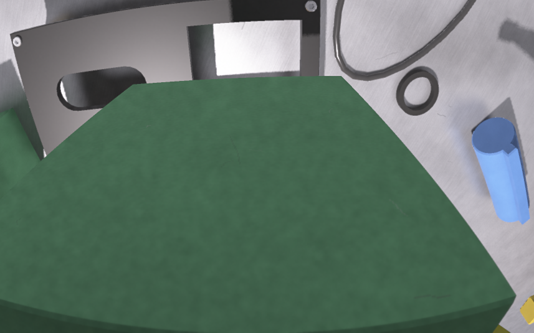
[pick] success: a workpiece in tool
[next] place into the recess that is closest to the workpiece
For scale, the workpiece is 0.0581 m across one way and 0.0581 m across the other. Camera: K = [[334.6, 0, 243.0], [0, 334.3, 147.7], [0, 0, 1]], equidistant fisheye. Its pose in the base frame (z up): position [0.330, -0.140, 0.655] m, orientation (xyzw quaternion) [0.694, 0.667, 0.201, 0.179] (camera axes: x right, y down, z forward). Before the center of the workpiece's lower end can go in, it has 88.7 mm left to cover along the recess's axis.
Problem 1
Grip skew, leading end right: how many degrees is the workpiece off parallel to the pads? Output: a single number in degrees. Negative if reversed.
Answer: +4
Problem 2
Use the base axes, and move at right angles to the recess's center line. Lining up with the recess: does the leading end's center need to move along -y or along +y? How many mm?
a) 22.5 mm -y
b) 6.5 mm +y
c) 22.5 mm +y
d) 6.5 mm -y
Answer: b
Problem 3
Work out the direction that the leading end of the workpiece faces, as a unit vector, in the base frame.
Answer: [0.10, 0.08, -0.99]
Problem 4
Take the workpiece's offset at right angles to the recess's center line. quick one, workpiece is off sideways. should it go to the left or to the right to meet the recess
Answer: to the right
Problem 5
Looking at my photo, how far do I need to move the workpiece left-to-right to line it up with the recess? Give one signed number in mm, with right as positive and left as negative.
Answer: +6.4 mm
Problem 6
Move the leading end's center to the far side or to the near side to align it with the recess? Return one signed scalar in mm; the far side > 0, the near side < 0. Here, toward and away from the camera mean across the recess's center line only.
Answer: +0.6
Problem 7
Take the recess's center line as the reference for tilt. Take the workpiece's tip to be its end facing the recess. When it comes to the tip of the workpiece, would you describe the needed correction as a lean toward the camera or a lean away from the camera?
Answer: Toward
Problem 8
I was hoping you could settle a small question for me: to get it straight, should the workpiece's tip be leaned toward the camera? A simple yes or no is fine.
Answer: Yes
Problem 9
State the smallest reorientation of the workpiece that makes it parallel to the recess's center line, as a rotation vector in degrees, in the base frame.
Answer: [-5, 6, 0]
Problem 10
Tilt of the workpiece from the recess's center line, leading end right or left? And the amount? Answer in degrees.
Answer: 4° right
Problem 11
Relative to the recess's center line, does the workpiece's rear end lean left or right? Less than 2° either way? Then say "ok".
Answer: Left
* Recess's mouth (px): (247, 76)
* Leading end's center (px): (240, 171)
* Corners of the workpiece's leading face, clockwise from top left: (133, 84), (341, 75), (327, 240), (164, 242)
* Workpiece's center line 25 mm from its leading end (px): (235, 223)
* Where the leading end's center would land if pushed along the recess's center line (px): (235, 76)
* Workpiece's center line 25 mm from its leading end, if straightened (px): (243, 230)
